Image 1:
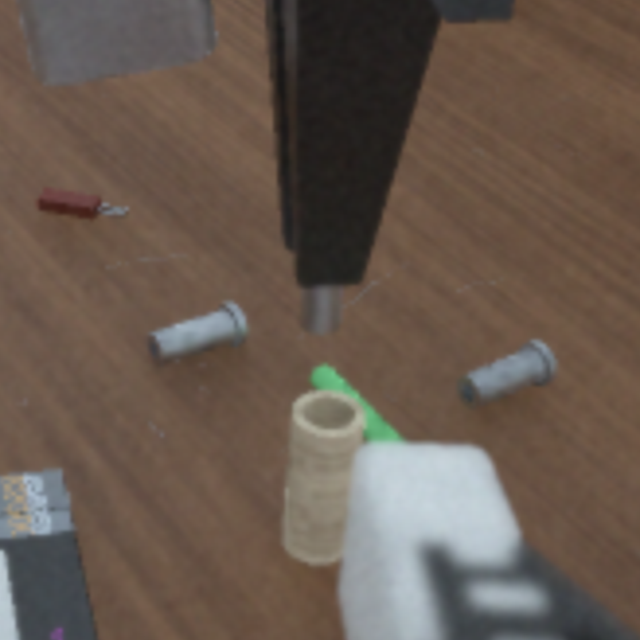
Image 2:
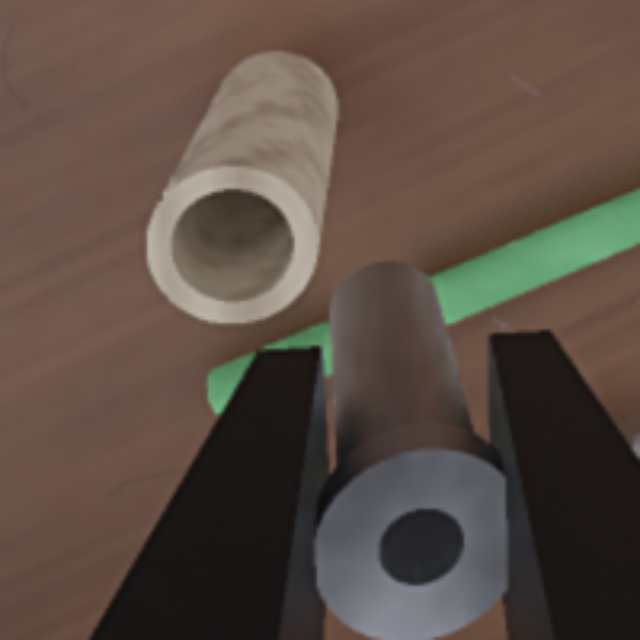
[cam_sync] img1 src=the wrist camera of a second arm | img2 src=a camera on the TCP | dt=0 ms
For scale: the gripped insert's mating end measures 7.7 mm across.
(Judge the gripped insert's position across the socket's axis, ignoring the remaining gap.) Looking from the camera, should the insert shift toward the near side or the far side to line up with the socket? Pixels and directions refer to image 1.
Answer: Near side
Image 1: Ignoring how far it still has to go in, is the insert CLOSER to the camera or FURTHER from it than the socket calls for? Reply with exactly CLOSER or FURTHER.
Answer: FURTHER
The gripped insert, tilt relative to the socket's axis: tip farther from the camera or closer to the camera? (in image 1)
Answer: Closer
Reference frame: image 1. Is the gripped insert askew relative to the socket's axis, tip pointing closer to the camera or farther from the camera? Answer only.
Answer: Closer
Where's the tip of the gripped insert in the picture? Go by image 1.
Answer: [319, 324]
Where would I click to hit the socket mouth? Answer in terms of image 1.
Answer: [328, 412]
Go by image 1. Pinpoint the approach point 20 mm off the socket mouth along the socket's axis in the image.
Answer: [337, 324]
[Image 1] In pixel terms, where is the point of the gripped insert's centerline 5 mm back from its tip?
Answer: [321, 300]
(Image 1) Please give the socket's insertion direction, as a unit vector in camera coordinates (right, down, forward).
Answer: [-0.03, 0.79, 0.62]
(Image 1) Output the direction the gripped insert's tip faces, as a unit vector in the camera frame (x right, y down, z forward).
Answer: [-0.02, 0.83, 0.55]
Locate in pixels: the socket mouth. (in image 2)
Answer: [232, 246]
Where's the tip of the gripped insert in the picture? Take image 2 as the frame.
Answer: [385, 312]
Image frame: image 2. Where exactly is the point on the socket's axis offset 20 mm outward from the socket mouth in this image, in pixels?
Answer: [181, 405]
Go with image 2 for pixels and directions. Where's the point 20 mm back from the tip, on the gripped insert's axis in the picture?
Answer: [418, 527]
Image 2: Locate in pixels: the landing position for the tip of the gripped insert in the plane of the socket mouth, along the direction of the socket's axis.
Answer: [385, 235]
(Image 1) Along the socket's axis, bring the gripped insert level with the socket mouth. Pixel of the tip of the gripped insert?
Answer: [315, 373]
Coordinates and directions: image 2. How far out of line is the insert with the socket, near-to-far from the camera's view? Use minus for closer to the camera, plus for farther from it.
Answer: -2.5 mm
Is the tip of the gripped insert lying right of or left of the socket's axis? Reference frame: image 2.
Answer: Right
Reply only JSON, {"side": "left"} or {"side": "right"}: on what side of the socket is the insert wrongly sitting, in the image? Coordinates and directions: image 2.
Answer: {"side": "right"}
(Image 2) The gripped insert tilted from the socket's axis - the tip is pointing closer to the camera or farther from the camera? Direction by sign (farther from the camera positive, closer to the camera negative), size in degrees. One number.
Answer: +1
